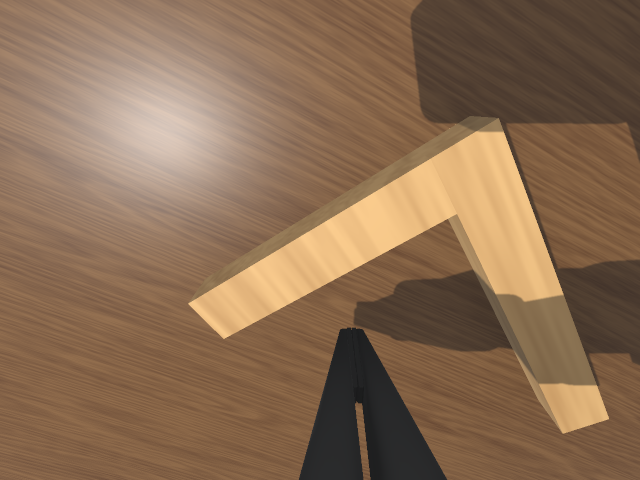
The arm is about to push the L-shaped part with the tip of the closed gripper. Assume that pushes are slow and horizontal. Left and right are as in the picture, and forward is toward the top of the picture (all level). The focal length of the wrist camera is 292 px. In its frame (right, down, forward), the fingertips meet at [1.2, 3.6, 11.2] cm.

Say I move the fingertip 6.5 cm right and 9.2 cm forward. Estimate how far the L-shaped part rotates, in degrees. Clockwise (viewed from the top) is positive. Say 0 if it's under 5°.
30

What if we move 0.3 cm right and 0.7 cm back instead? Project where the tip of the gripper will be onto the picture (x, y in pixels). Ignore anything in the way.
[357, 349]
